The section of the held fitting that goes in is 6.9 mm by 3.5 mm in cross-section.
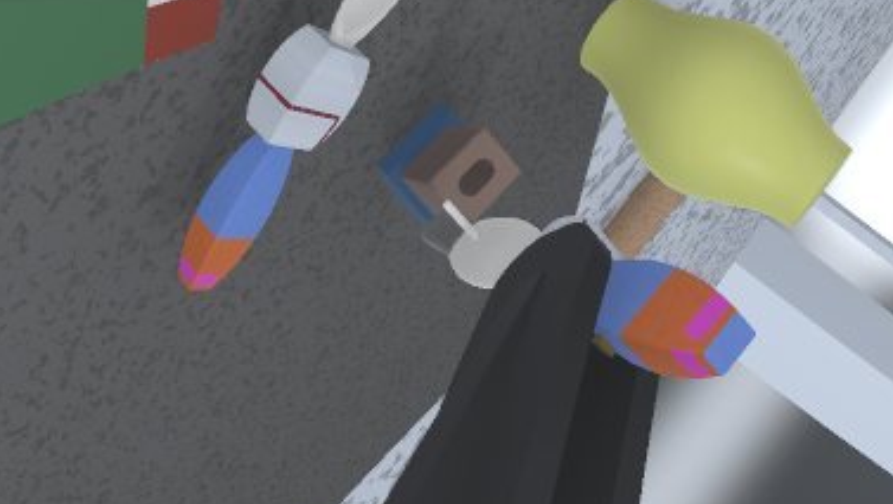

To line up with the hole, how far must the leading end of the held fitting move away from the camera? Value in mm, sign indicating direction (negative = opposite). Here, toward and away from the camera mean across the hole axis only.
6.2
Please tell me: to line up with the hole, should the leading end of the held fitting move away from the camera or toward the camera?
Away
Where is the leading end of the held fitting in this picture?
(438, 226)
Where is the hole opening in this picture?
(476, 177)
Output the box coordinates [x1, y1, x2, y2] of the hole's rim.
[458, 158, 494, 196]
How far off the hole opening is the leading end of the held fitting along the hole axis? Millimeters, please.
5.1 mm
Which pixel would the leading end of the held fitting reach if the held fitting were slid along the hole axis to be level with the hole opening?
(429, 223)
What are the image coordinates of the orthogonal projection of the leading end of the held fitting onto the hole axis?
(487, 179)
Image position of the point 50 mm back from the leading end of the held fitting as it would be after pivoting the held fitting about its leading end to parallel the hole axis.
(571, 278)
